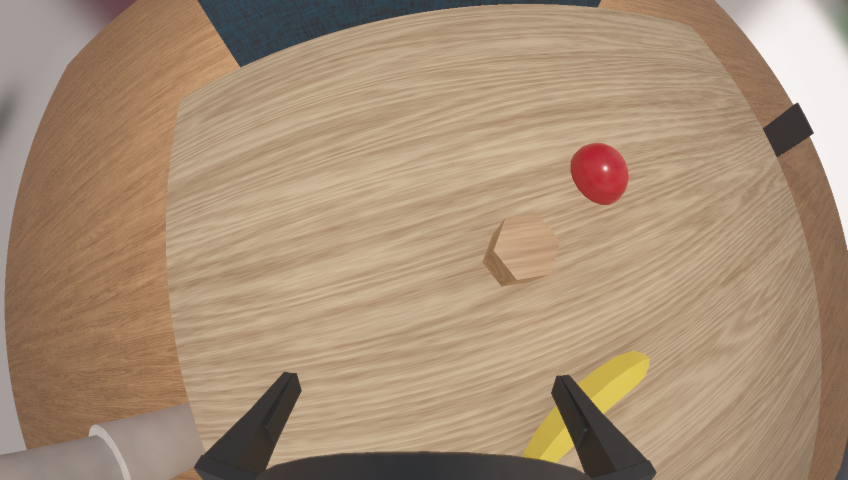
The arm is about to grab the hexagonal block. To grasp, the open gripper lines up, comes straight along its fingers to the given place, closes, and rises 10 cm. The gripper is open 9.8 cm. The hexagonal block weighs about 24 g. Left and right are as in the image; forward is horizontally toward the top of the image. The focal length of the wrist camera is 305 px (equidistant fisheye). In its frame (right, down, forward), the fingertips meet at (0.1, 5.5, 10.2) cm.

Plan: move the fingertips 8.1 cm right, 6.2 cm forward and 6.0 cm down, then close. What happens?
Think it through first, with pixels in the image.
Open fingertips: (481, 256) and (621, 255)
Their height above the table: 2.7 cm
Way in: clear.
The fingers overlap it by 1.4 cm from their tips.
Width at the pads: 3.7 cm
Once gripped, the pads press on it about 5° from head-on.
Weight: about 24 g
Center of mass: (519, 252)
The pads can hold that.
Answer: It's held firmly, and lifts cleanly.

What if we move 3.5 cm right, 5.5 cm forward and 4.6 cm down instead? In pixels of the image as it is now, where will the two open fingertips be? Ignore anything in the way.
(400, 265) and (574, 264)

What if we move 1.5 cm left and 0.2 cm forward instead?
(265, 371) and (516, 382)

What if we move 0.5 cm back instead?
(300, 394) and (552, 397)

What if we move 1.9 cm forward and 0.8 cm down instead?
(306, 333) and (546, 335)

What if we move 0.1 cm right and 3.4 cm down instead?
(328, 368) and (527, 370)

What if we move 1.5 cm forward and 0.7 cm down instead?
(307, 343) and (548, 345)
